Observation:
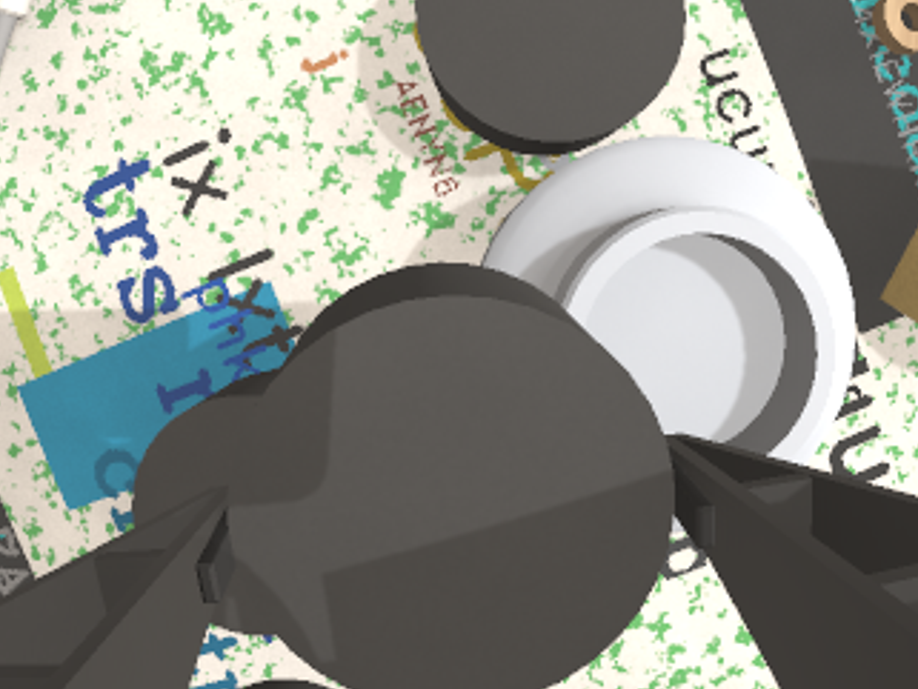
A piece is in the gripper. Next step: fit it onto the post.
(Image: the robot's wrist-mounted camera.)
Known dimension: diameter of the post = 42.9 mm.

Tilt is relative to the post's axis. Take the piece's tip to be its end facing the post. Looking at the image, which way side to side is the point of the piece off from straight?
Left

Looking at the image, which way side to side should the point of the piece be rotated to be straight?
Right

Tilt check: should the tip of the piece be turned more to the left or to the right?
right

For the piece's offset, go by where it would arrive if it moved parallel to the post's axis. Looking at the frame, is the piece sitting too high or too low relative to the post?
Too low

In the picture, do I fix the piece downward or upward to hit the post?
Fix it upward in the picture.

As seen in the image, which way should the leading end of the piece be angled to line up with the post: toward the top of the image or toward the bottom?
bottom

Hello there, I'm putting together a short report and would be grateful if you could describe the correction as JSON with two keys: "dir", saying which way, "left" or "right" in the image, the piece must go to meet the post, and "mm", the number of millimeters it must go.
{"dir": "right", "mm": 36.2}

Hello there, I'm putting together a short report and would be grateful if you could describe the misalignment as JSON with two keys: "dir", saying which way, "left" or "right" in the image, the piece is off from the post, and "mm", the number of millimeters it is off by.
{"dir": "left", "mm": 36.2}

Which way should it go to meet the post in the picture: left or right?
Right
